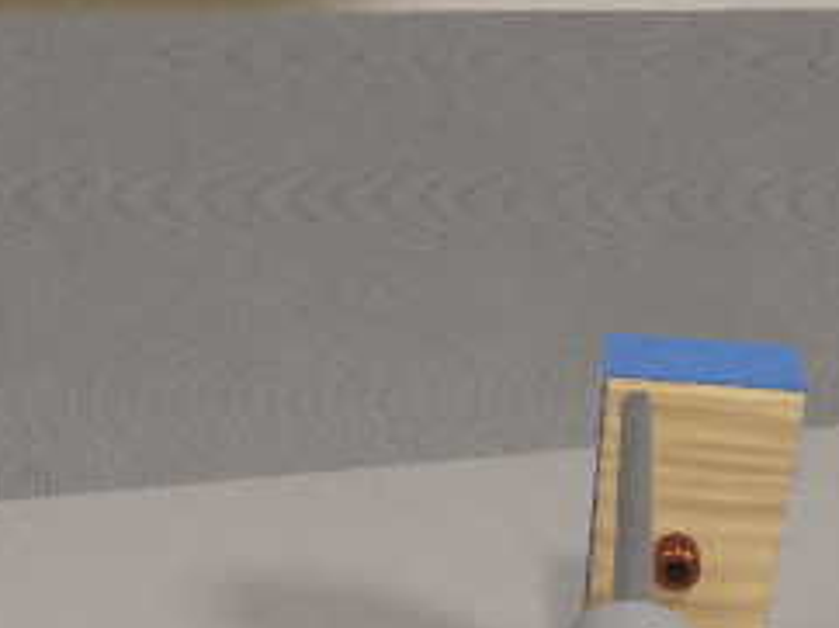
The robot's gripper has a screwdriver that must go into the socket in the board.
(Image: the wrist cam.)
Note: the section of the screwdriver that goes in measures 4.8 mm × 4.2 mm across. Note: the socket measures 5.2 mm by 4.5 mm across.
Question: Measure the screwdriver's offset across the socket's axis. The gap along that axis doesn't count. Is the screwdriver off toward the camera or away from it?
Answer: toward
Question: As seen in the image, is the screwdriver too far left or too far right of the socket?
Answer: Too far left
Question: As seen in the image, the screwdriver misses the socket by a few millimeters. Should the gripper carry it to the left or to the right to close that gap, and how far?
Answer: To the right, 6 mm
